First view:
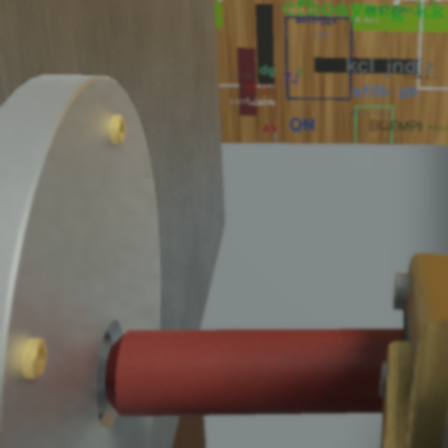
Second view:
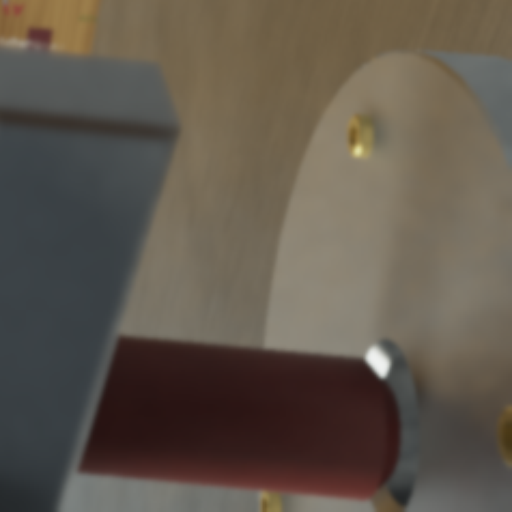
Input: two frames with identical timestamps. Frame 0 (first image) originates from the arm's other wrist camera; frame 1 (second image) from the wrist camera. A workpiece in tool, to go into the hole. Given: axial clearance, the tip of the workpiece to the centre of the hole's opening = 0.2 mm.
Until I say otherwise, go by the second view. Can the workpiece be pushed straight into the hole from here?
Yes. It's lined up and straight, so guide it straight in.
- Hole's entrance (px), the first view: x=111, y=374
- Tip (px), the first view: x=112, y=372
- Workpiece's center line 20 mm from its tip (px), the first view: x=246, y=371
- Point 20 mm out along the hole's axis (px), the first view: x=245, y=372
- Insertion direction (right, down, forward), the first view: [-1.00, -0.01, -0.09]
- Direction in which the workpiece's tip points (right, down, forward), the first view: [-1.00, -0.02, -0.09]
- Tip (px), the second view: x=383, y=430
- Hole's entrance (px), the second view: x=386, y=428
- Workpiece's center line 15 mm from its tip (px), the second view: x=219, y=414
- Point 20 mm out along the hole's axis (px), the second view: x=167, y=409
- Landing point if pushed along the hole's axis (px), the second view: x=385, y=430
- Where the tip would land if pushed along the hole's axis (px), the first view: x=111, y=372
